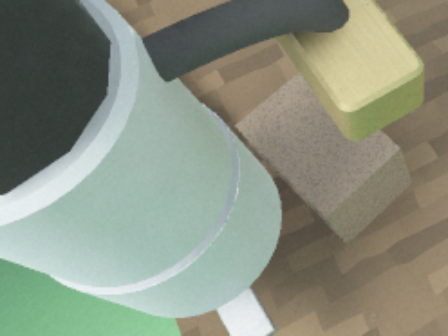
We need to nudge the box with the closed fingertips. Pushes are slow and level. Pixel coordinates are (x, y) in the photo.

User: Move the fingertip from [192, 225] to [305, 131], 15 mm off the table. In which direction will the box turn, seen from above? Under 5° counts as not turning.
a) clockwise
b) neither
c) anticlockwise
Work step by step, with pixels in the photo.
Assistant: In the photo, it goes mostly right.
The center of mass is at [328, 155]. Projected to the push's height, it's at [332, 162].
The push's line passes above the center of mass.
Pushing right, above the center of mass, turns it clockwise.
Answer: a
